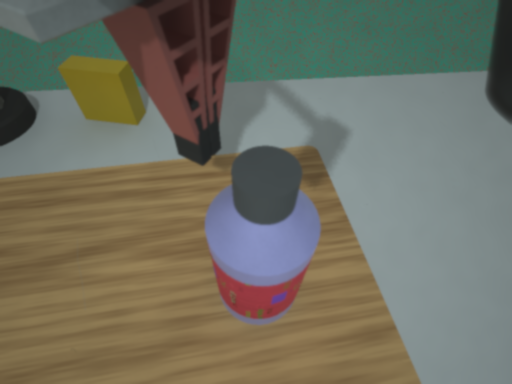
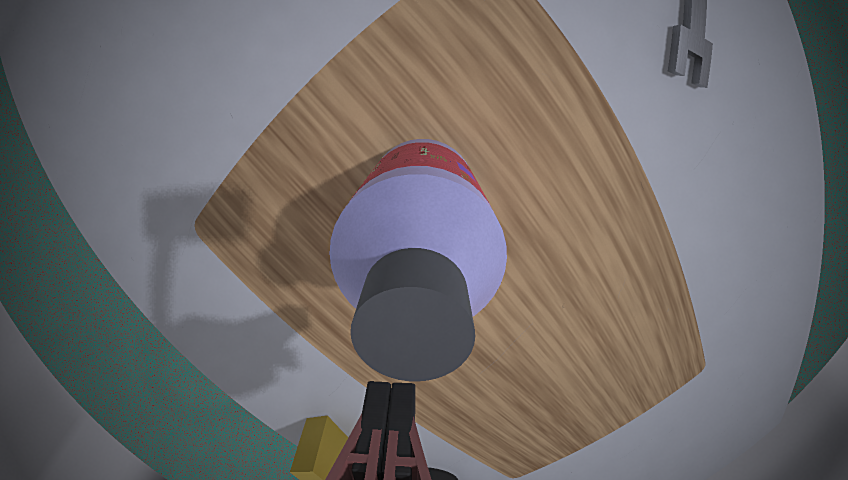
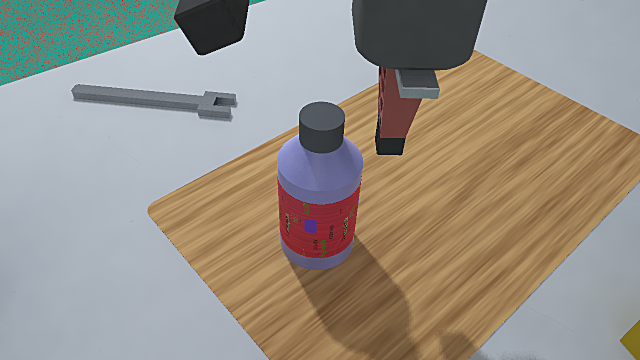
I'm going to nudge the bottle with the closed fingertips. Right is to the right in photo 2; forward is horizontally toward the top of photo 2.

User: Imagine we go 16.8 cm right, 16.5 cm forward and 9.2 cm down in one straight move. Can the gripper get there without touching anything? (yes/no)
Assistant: no
